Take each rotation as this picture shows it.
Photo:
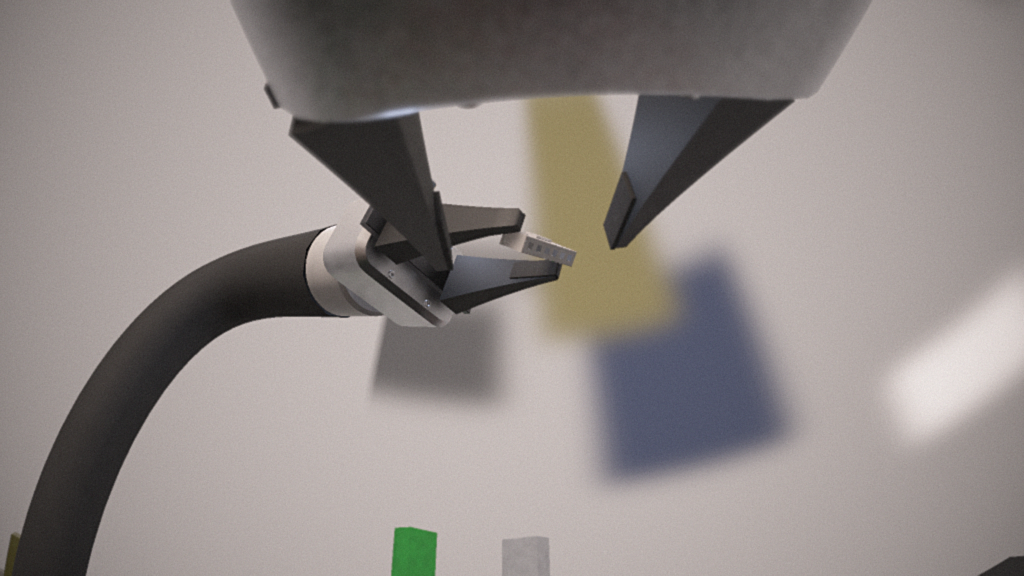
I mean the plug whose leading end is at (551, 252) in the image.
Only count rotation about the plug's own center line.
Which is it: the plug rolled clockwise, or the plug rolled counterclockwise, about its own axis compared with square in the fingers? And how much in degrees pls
Counterclockwise, 25°
